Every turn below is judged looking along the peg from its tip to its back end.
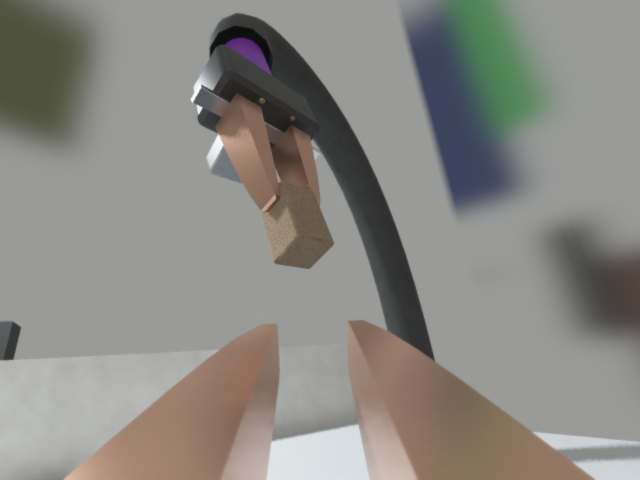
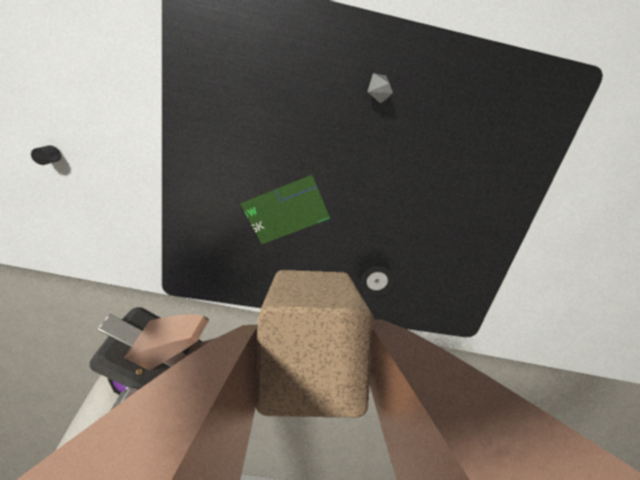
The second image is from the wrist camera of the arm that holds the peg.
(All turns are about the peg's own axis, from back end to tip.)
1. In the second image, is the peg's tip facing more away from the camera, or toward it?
Away

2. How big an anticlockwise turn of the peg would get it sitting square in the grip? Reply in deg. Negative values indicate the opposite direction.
-4
